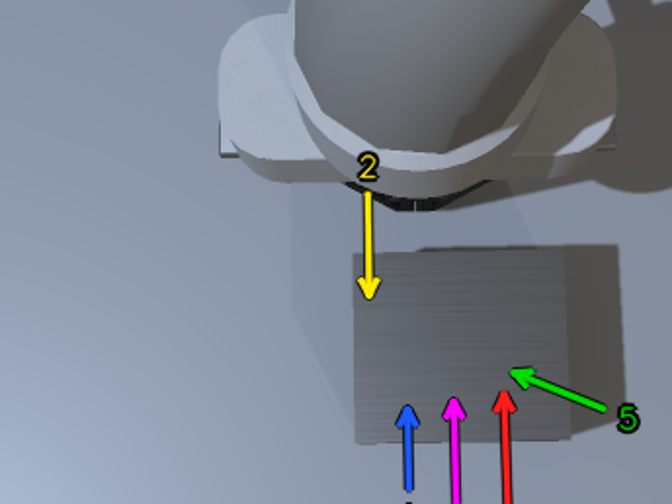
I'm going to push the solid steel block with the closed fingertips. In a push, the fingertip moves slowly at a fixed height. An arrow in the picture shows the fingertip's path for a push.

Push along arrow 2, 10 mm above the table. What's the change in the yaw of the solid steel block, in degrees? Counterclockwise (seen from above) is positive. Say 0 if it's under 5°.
11

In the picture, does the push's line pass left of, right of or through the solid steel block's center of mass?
Left of it

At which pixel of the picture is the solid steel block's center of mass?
(457, 351)

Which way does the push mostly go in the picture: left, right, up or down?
down

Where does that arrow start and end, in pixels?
From (367, 193) to (369, 295)
